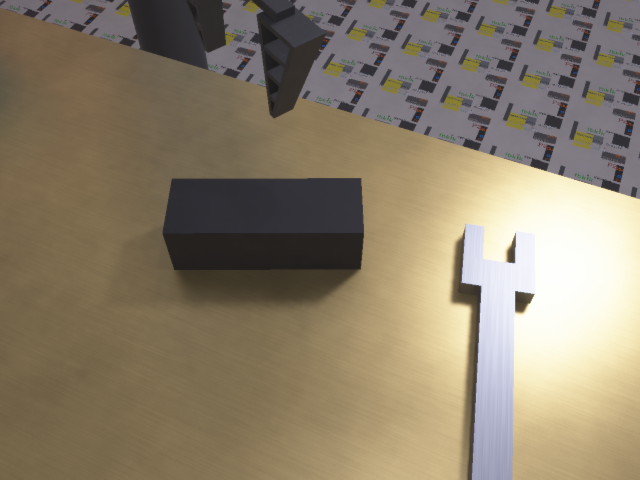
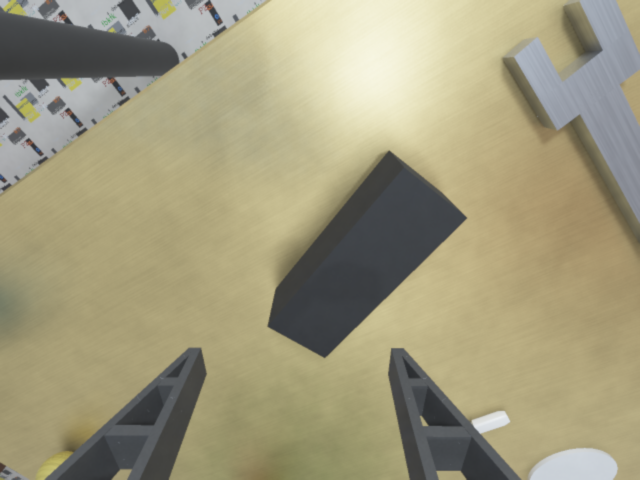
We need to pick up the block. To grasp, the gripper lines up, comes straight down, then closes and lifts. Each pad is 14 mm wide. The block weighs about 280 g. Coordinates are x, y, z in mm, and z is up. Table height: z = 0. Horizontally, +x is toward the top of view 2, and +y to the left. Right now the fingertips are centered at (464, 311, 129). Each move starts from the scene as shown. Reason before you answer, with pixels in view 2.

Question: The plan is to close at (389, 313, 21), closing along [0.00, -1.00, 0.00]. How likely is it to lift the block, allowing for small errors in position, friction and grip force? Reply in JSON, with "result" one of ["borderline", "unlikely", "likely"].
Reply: Open fingertips: (260, 323) and (353, 323)
Their height above the table: 21 mm
Way in: clear.
The fingers overlap it by 24 mm from their tips.
They meet a corner or a slope.
That's too steep for friction to hold.
Answer: {"result": "unlikely"}

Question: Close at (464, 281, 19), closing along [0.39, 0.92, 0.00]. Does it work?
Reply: Open fingertips: (302, 217) and (398, 255)
Their height above the table: 19 mm
Way in: a finger hits the block at (416, 267).
Answer: No
